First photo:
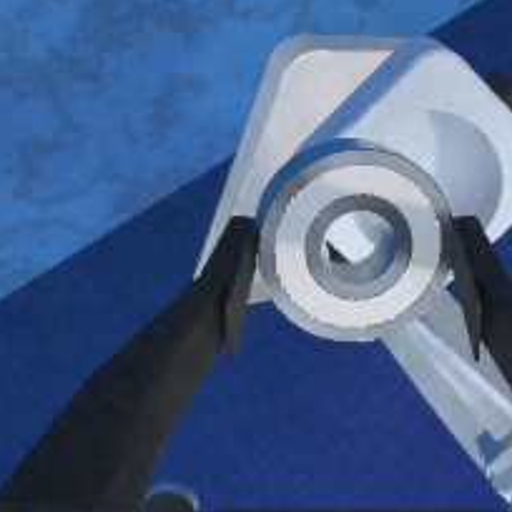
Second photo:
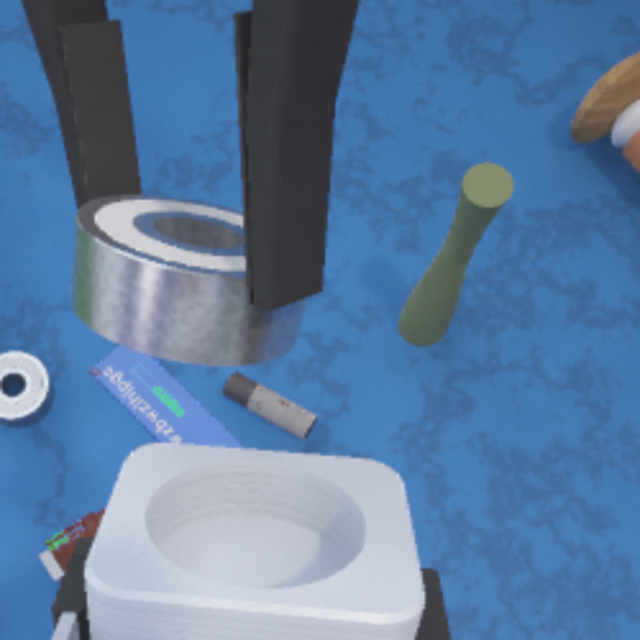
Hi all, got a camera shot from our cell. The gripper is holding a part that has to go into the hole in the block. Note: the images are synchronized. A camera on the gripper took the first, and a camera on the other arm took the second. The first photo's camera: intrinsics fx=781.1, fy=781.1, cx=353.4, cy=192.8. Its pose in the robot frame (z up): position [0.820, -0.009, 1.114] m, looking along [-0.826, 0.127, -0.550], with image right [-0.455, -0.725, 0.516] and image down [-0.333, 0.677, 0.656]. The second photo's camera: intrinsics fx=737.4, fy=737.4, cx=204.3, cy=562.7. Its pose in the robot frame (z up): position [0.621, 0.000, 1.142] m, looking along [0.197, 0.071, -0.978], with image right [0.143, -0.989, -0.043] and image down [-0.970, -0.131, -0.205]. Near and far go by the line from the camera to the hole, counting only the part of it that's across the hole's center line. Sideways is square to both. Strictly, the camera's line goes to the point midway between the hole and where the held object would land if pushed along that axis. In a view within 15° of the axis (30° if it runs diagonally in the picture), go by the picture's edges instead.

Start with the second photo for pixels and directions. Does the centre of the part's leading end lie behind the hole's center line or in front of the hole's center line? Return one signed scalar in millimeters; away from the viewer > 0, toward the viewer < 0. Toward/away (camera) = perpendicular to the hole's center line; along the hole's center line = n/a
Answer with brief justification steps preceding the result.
The second photo: leading end at (186, 313), hole at (255, 517)
The first photo: leading end at (347, 230), hole at (425, 187)
Let g be the gap along the axis, d the offset away from the second photo's camera, and s the offset to the right in the second photo
s ≈ -13.5 mm
In the second photo it looks 32.8 mm out along the axis: 0.82 g + 0.57 d + 0.04 s = 32.8
In the first photo it looks -0.3 mm out along the axis: 0.35 g - 0.89 d - 0.31 s = -0.3
Solving: g = 29.2 mm, d = 16.5 mm
Final answer: 16.5
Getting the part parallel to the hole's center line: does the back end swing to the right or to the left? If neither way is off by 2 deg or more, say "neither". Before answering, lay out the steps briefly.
Leading end at (186, 313)
10 mm back along its center line: (195, 252)
If it were straight, that would be at (187, 251)
The difference has a component of 8.9 px to the right
At about 6.31 px/mm, that's 8.9 / 6.31 = 1.4 mm
Its back end leans asin(1.4 / 10) = 8° that way, so its leading end points to the left
Final answer: left
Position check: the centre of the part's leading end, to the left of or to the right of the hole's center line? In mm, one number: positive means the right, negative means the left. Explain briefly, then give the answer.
Leading end at (186, 313), hole at (255, 517)
Gap along the axis ≈ 29.1 mm
Pushed straight in, it lands at (183, 464)
Its miss has a component of 74.1 px to the left
Scale that way ≈ 5.48 px/mm
Offset = 74.1 / 5.48 = 13.5 mm
Final answer: -13.5
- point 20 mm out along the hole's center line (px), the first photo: (441, 215)
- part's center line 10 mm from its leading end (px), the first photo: (356, 243)
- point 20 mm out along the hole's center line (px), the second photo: (264, 412)
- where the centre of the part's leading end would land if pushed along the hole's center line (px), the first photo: (337, 187)
